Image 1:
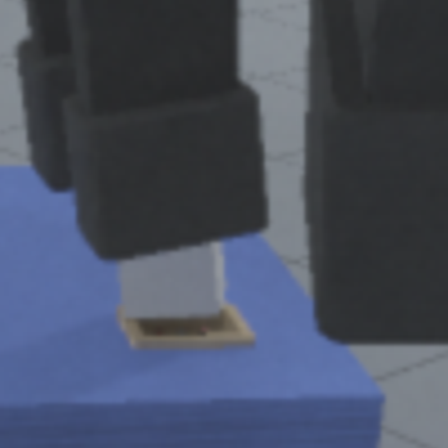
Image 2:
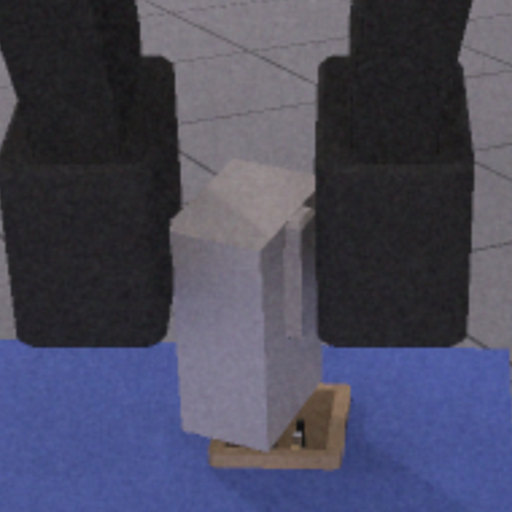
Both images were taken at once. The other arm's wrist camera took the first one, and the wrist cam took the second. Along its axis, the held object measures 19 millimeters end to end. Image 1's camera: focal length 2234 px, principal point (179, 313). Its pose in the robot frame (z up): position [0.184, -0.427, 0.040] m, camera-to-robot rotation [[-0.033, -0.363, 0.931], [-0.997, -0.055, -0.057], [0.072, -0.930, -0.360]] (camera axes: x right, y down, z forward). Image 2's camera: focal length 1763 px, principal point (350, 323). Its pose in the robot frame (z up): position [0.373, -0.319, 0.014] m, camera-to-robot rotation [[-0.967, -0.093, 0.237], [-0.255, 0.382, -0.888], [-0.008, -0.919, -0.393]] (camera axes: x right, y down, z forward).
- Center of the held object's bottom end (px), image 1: (175, 304)
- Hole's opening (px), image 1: (185, 321)
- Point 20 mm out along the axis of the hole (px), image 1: (198, 146)
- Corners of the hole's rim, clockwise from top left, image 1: (128, 308), (224, 307), (242, 334), (143, 336)
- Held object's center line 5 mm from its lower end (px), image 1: (171, 262)
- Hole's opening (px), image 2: (281, 417)
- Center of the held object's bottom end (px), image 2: (253, 407)
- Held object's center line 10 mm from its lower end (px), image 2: (249, 303)
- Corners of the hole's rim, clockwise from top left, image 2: (241, 387), (335, 389), (325, 449), (224, 447)
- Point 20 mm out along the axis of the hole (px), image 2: (275, 184)
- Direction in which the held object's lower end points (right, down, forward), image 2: [0.00, 0.84, 0.55]
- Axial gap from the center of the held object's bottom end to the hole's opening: 1.1 mm
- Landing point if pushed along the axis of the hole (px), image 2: (253, 420)
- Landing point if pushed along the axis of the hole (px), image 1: (174, 314)
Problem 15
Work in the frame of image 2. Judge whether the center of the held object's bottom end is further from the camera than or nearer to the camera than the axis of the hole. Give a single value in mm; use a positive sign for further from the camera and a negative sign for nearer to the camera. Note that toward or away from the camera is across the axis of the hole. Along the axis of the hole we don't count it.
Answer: -0.4
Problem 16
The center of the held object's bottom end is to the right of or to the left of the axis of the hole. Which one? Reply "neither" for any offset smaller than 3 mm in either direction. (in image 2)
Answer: neither
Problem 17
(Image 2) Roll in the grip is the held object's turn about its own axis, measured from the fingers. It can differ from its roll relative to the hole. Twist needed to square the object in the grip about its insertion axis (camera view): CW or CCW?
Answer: CCW
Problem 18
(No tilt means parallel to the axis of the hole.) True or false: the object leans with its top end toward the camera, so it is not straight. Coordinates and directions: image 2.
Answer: True
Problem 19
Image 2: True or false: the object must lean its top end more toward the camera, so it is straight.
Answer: False
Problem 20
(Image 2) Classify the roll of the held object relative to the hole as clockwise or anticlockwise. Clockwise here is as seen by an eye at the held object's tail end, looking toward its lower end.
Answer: Clockwise
